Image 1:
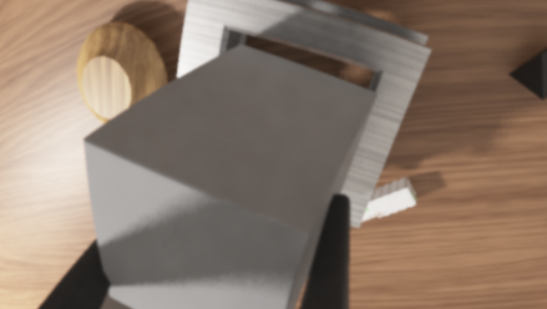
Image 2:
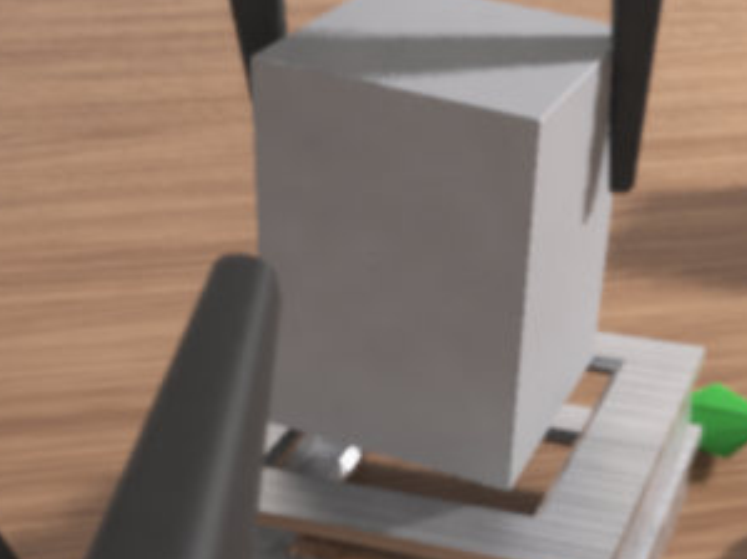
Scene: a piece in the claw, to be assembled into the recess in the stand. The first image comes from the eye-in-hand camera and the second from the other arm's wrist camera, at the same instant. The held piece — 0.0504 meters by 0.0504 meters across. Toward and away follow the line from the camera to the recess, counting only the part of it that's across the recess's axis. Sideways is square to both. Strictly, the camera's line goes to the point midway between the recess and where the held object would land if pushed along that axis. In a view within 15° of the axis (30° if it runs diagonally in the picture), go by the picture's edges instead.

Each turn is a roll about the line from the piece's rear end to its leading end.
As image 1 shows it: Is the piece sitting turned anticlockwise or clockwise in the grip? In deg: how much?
clockwise, 22.7 degrees
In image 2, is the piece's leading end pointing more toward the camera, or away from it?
away
